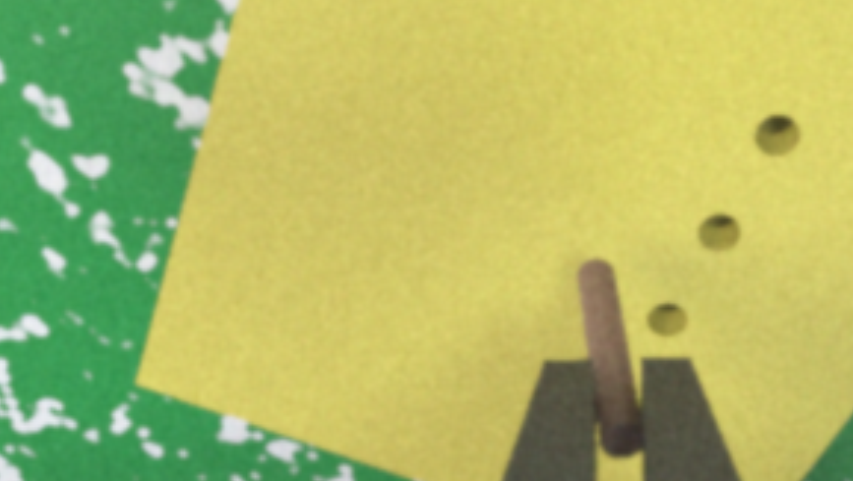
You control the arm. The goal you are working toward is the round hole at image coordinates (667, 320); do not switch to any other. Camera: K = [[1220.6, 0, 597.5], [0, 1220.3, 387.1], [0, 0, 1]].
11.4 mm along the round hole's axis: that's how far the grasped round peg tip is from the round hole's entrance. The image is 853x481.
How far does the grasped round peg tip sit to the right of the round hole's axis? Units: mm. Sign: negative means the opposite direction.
-11

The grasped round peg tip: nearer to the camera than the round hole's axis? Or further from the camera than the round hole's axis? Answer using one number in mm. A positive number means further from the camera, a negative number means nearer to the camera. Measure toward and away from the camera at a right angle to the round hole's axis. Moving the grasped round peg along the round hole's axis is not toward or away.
-15

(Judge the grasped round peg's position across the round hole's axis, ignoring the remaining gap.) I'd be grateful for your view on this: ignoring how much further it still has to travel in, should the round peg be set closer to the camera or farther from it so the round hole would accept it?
farther

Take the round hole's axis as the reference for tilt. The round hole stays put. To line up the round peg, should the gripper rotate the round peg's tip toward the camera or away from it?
Rotate the tip 2° toward the camera.

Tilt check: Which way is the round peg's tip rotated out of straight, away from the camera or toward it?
The tip is rotated 2° away from the camera.

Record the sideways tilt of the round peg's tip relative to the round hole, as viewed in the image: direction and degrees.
Left, 7°

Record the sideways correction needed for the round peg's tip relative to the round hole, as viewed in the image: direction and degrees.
Right, 7°

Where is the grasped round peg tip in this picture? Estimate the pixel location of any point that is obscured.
(596, 275)

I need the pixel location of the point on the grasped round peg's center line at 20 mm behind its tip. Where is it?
(609, 357)

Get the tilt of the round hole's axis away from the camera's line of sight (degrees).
35°

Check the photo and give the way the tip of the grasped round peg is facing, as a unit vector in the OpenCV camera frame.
[-0.08, -0.59, 0.81]

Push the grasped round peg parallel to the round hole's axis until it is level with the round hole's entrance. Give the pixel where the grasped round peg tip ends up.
(599, 232)

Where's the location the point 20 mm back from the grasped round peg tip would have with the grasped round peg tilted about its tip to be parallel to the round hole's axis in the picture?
(589, 362)
